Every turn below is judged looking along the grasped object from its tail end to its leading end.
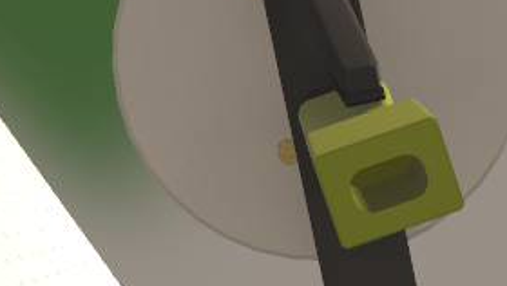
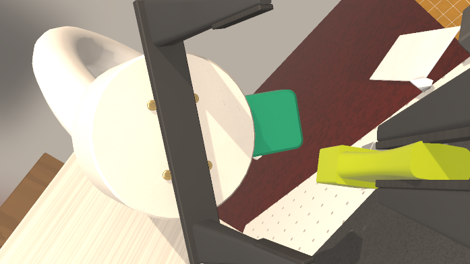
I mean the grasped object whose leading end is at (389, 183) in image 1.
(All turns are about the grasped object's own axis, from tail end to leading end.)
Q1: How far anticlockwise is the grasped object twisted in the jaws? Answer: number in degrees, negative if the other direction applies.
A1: -7
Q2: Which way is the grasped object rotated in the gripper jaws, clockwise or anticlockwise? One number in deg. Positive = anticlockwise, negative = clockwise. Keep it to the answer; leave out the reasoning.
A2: -7
